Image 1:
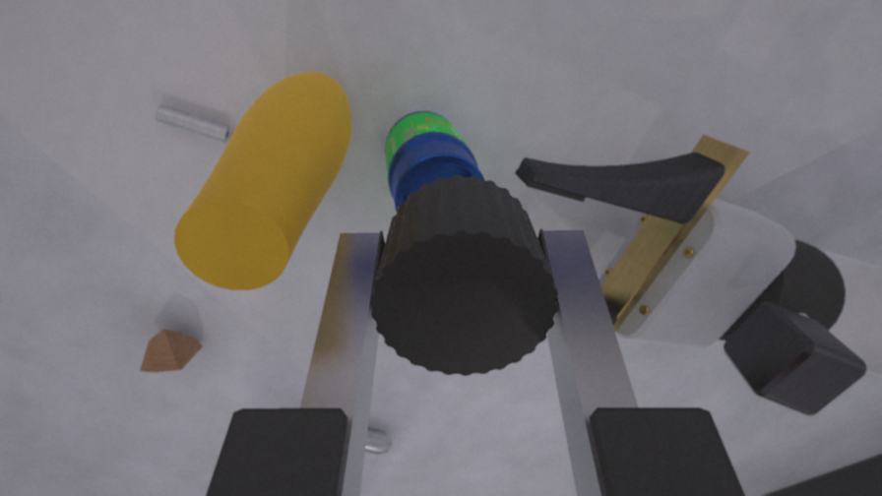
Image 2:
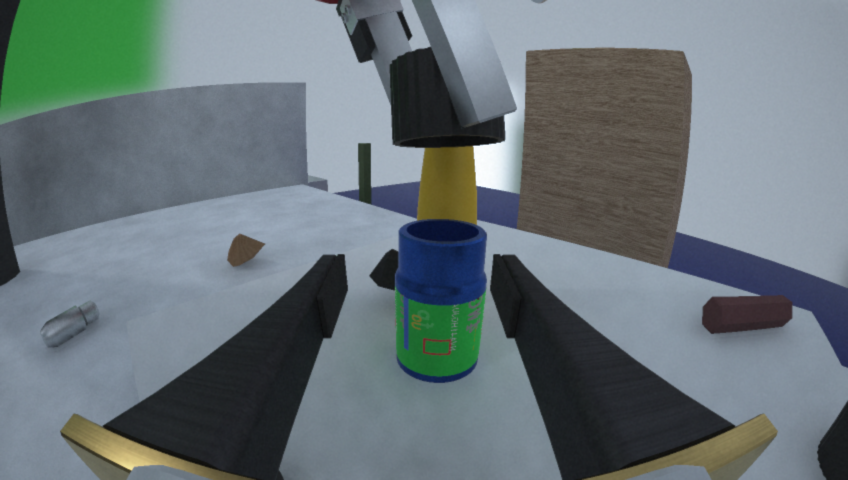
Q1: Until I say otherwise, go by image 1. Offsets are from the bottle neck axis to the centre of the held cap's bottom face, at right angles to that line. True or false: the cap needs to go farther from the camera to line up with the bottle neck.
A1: True
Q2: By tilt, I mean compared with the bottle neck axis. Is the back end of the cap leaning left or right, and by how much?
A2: Left, 9°
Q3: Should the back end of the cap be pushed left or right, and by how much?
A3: Right, 9°
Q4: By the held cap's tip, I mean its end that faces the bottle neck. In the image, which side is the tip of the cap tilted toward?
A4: Right
